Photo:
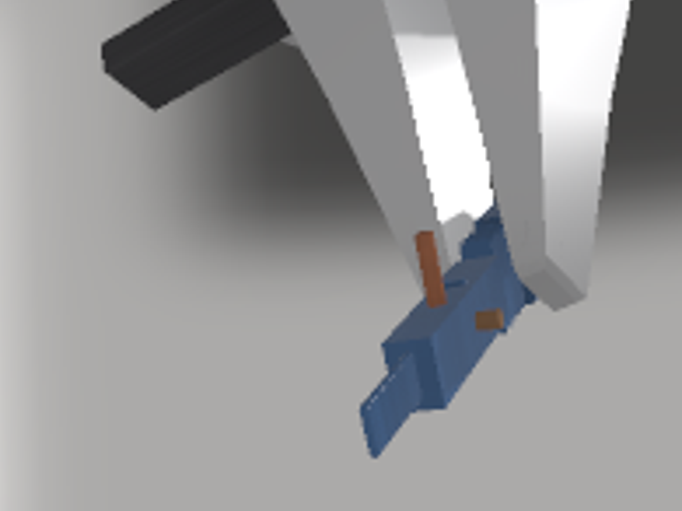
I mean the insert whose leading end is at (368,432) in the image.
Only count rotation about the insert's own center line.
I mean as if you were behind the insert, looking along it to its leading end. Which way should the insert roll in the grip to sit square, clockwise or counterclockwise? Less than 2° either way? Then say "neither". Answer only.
Clockwise
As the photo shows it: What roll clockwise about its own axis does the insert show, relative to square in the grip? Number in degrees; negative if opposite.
14
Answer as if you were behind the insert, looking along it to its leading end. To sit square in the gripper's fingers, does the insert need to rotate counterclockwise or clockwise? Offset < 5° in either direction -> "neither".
Clockwise
